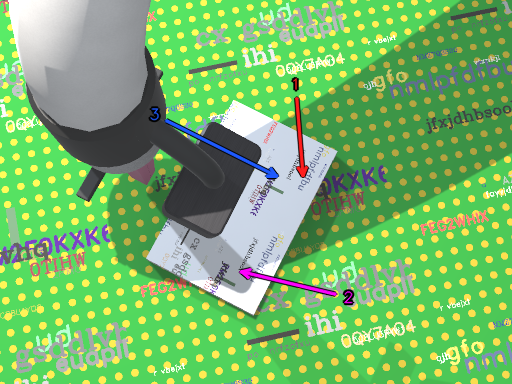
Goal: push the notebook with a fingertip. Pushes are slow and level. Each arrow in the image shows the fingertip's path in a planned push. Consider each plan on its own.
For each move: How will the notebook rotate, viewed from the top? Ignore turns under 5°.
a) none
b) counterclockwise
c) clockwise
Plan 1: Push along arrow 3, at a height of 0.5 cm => c
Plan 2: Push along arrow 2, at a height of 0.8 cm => c
